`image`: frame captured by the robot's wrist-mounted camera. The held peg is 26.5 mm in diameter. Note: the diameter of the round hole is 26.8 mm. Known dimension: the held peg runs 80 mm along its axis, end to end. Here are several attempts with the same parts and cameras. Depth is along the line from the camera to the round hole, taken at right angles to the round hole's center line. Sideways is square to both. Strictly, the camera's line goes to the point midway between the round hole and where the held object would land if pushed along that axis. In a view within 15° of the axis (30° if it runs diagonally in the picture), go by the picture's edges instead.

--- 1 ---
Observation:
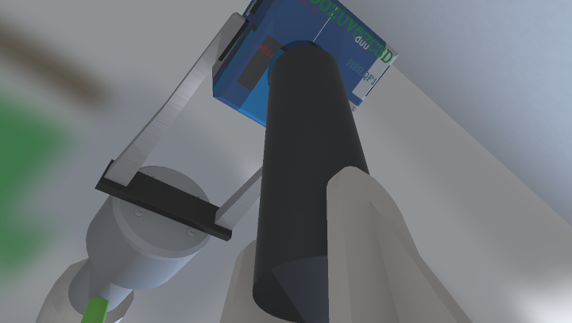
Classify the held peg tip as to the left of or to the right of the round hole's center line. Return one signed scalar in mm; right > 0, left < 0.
0.0

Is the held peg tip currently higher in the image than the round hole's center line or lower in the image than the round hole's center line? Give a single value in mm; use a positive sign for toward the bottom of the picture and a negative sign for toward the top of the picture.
0.0

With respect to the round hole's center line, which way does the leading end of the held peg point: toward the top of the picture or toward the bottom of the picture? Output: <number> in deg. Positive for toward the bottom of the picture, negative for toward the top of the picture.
-14
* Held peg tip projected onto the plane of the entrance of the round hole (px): (300, 74)
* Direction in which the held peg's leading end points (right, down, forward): [0.00, -0.62, 0.78]

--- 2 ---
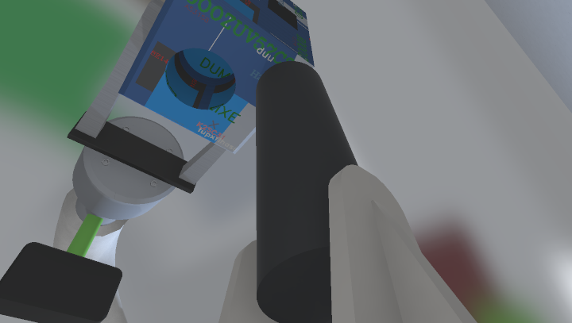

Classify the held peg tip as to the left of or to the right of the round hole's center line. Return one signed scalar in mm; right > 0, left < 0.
34.3

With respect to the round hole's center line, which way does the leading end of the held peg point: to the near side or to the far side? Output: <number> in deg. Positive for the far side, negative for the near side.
6
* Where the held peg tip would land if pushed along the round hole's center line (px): (289, 91)
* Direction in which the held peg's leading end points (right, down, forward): [-0.08, -0.55, 0.83]

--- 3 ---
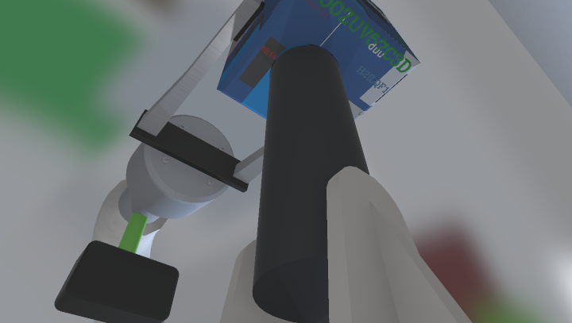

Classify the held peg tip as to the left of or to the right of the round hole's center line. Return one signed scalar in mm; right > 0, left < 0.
0.0

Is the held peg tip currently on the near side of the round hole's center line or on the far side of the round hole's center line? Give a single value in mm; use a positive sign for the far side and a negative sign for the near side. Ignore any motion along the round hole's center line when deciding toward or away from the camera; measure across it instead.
0.0

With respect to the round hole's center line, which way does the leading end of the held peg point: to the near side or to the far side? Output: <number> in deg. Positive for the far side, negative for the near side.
0
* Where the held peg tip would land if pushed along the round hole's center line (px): (304, 77)
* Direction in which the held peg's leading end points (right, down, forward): [0.00, -0.62, 0.78]

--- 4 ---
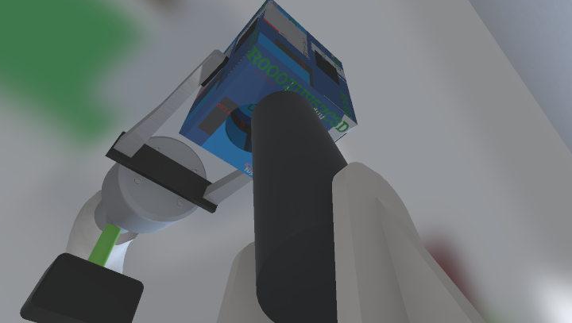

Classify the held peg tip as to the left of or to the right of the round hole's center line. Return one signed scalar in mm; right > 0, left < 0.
11.2

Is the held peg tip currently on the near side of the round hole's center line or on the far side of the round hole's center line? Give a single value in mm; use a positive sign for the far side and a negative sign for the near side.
-8.7

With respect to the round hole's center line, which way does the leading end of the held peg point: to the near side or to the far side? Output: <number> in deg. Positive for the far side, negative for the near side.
16
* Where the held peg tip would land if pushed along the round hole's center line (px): (284, 116)
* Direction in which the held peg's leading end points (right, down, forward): [-0.11, -0.39, 0.92]

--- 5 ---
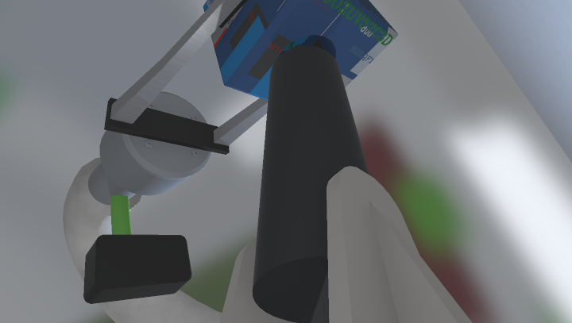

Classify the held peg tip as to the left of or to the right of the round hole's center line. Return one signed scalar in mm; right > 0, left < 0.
-3.3

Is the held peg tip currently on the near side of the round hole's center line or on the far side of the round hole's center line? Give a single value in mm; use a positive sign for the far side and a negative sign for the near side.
-6.7

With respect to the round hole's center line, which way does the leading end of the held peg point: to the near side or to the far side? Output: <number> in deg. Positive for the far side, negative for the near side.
20
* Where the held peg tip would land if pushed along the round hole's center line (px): (293, 55)
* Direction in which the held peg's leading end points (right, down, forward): [0.00, -0.62, 0.78]

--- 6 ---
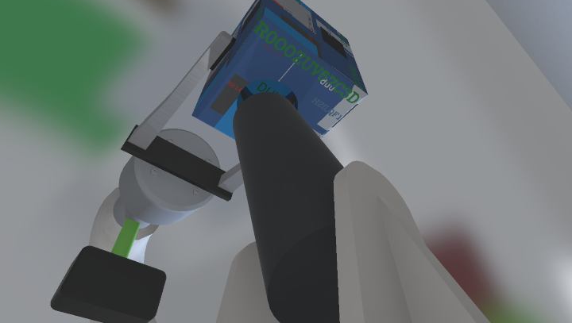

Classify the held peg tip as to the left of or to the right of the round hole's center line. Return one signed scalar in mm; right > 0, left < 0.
0.0

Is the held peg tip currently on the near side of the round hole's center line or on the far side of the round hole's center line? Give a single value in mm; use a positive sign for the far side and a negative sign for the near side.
0.0

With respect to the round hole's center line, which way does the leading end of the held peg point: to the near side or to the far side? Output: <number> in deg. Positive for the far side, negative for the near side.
17
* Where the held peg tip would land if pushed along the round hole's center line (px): (267, 106)
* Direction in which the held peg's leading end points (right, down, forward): [-0.22, -0.38, 0.90]
